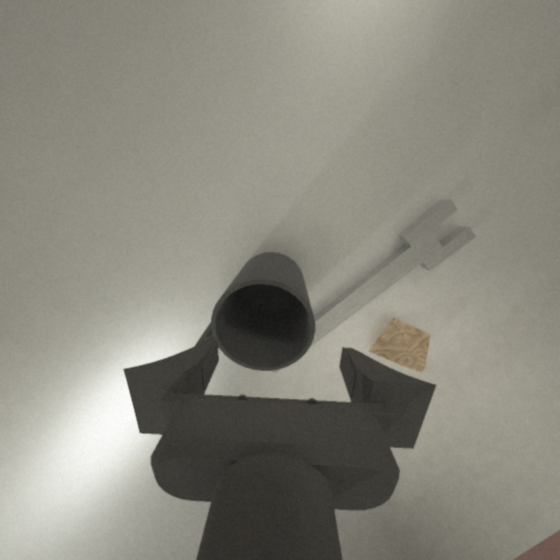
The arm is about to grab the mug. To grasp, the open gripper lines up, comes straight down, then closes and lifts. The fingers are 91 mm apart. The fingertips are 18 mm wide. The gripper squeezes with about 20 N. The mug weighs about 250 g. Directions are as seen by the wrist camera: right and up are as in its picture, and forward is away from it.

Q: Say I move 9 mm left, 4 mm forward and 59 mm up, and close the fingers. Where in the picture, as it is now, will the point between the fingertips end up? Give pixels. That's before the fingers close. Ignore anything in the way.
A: (267, 274)

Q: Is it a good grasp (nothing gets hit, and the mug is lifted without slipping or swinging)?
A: No.

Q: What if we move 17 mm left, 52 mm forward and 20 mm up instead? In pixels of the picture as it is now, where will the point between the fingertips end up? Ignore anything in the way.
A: (262, 315)

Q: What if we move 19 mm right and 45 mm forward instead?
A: (299, 337)

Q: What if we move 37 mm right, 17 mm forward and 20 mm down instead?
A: (323, 370)

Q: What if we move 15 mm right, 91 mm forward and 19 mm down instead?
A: (292, 342)
